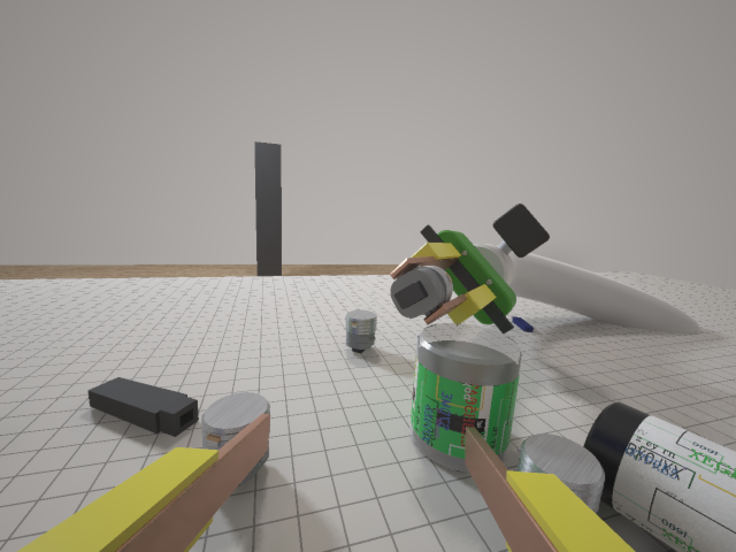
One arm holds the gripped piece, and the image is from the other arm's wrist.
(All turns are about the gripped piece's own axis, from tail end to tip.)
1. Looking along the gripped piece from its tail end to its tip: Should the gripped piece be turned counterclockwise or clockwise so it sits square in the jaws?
clockwise

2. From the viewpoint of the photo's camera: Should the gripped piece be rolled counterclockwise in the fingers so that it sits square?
yes

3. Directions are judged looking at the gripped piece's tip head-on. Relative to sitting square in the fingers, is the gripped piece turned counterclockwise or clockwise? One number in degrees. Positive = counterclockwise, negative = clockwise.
-10

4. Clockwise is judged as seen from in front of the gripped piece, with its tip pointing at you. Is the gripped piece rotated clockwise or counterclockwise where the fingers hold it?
clockwise
